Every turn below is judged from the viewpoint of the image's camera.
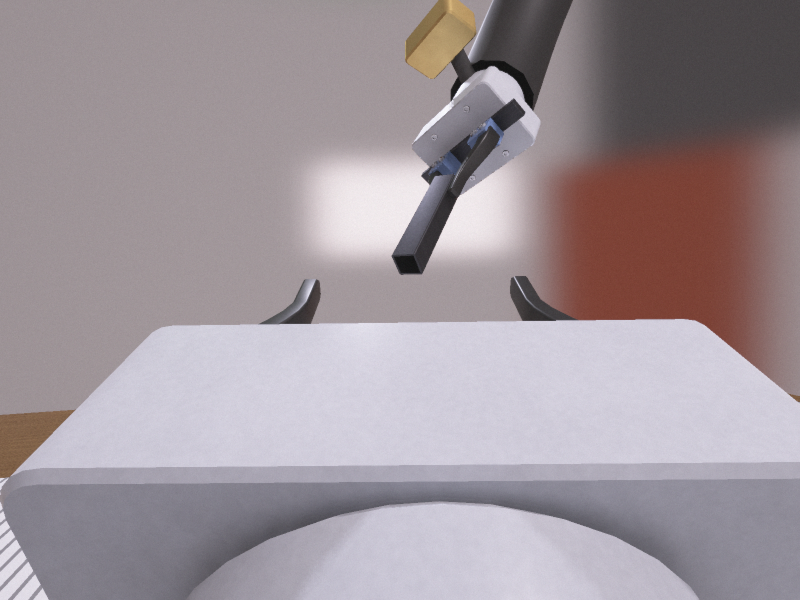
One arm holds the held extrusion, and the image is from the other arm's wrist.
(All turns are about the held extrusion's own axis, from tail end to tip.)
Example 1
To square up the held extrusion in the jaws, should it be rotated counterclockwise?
yes

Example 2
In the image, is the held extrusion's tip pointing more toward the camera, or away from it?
toward

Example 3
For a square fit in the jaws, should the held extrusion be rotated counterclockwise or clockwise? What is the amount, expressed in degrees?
28.6° counterclockwise
